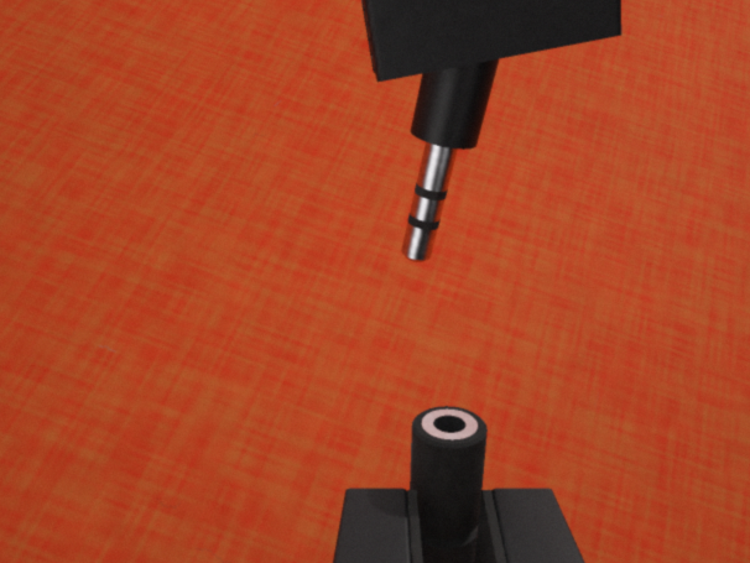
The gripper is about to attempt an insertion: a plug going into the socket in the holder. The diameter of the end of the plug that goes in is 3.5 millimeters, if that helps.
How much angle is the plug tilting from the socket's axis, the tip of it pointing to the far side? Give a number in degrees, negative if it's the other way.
4

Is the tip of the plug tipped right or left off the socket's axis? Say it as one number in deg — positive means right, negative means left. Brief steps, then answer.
Tip at [415, 257]
20 mm back along its center line: [457, 78]
If it were straight, that would be at [420, 72]
The difference has a component of 37.1 px right
At about 9.87 px/mm, that's 37.1 / 9.87 = 3.8 mm
Its tail end leans asin(3.8 / 20) = 11° that way, so its tip points left
Answer: -11

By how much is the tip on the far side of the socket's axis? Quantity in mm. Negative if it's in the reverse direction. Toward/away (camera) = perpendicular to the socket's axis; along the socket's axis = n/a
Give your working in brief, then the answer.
Tip at [415, 257], socket at [449, 424]
Gap along the axis ≈ 23.0 mm
Pushed straight in, it lands at [409, 426]
Its miss has a component of 3.9 px to the near side
Scale that way ≈ 4.19 px/mm
Offset = 3.9 / 4.19 = 0.9 mm
Answer: -0.9

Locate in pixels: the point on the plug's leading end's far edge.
[415, 253]

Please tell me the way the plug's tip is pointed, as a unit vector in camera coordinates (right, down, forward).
[-0.18, 0.83, 0.53]

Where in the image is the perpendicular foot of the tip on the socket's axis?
[459, 256]

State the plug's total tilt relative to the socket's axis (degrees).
11
